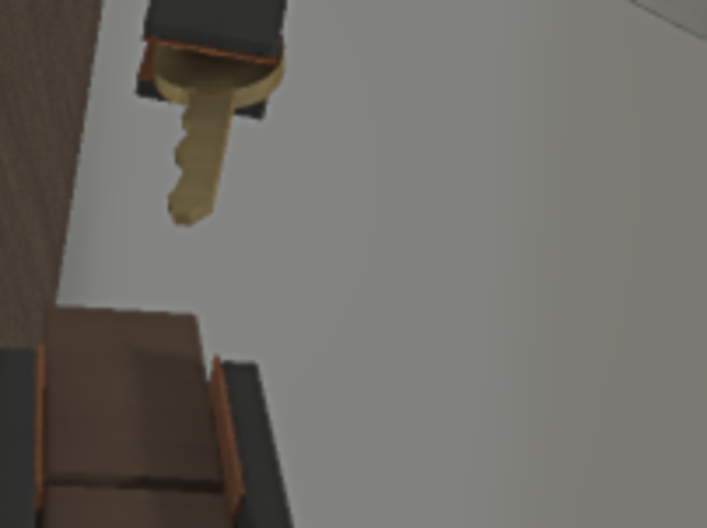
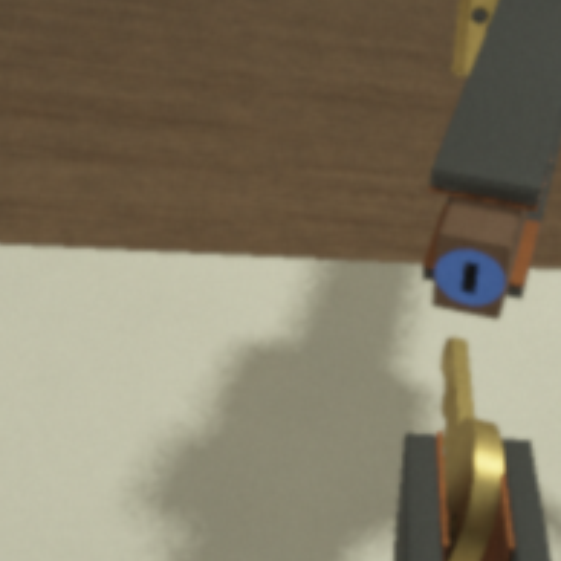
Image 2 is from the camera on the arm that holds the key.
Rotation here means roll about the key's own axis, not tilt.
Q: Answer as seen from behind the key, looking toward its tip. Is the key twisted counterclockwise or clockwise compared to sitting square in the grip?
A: clockwise
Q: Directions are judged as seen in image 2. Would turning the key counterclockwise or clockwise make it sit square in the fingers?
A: counterclockwise
